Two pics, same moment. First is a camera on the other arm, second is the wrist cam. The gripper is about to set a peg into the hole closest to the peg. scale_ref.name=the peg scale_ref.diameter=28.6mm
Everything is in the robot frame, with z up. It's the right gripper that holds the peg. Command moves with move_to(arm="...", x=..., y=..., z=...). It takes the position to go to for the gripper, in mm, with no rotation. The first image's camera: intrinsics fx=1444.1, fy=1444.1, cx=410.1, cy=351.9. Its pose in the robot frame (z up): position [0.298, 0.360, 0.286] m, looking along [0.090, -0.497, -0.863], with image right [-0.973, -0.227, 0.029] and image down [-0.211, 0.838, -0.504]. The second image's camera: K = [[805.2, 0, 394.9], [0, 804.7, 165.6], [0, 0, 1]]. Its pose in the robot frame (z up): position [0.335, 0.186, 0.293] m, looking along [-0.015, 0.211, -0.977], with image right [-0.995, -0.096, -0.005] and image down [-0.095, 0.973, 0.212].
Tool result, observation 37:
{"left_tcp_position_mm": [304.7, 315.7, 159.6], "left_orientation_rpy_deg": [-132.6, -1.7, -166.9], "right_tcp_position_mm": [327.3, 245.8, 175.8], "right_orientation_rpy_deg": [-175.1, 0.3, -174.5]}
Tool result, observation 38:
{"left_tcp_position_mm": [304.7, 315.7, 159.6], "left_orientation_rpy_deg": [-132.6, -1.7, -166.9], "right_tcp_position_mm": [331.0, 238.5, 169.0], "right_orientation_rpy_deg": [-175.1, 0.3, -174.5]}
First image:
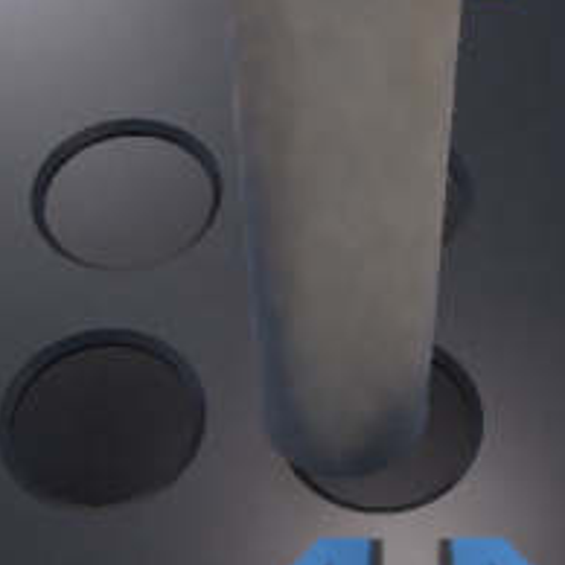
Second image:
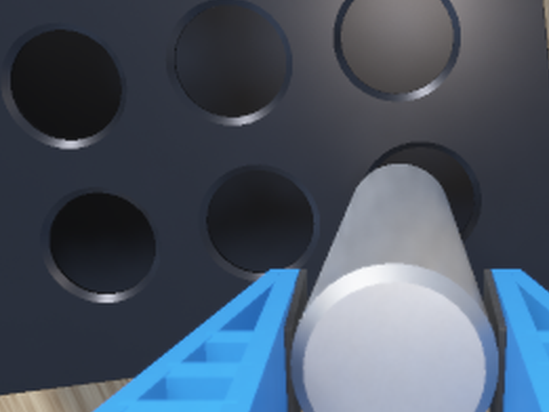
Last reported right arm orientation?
[-175.1, 0.3, -174.5]
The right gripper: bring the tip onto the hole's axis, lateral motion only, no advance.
move_to(arm="right", x=325.1, y=236.0, z=169.0)
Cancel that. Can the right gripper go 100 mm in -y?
move_to(arm="right", x=331.0, y=138.5, z=169.0)
